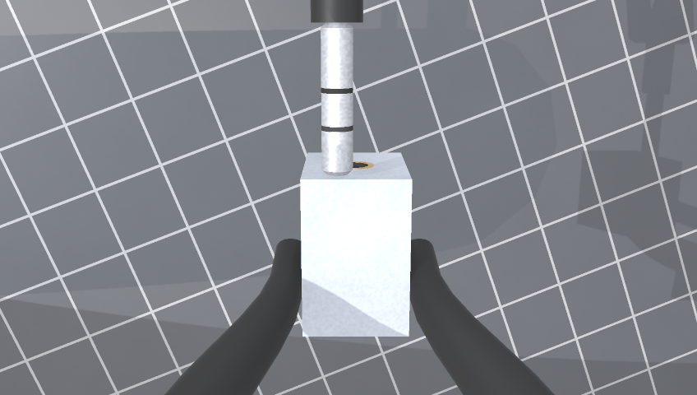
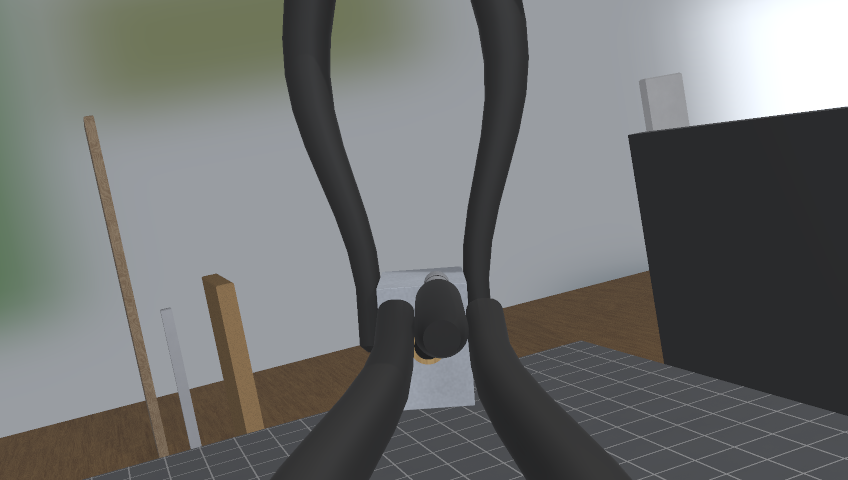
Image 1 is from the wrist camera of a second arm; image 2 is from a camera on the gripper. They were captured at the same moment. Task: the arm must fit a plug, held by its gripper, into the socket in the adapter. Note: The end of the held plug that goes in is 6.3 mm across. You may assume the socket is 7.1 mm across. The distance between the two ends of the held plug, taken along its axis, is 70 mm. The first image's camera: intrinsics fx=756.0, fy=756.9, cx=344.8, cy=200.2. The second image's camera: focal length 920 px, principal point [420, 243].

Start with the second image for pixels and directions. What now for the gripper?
Move the plug 2.1 mm left and 16.5 mm down in the image. Then slide it straight in.
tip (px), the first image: [337, 173]
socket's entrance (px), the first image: [352, 165]
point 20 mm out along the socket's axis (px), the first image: [353, 75]
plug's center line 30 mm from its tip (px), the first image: [336, 22]
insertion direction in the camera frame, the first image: [0.00, 0.97, 0.23]
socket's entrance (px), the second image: [427, 346]
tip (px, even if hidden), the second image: [436, 282]
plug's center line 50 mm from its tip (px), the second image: [439, 318]
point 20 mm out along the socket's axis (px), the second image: [428, 363]
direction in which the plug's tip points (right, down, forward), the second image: [0.00, -0.10, 1.00]
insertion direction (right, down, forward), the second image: [0.00, -0.10, 1.00]
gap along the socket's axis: 1.3 mm
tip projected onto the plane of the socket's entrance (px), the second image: [436, 282]
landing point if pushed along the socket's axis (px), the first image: [337, 180]

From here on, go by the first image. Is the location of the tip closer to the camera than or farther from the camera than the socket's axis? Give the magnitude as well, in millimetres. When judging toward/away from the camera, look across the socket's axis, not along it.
closer, 16.3 mm
